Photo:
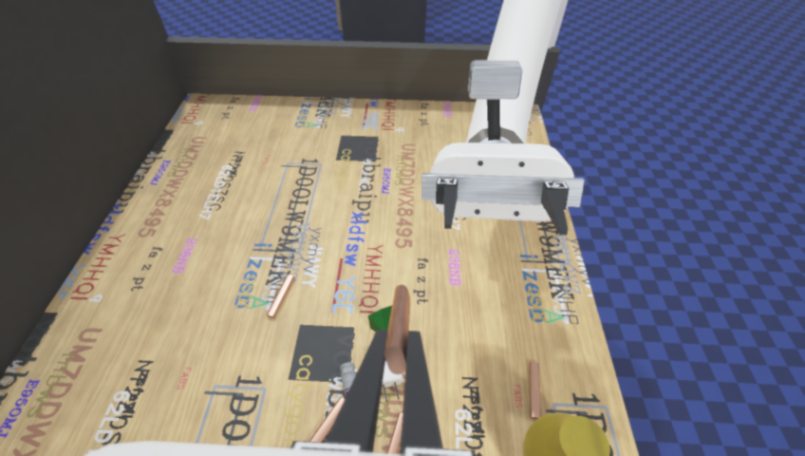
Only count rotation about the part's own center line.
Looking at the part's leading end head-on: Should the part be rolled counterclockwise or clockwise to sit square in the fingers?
Counterclockwise
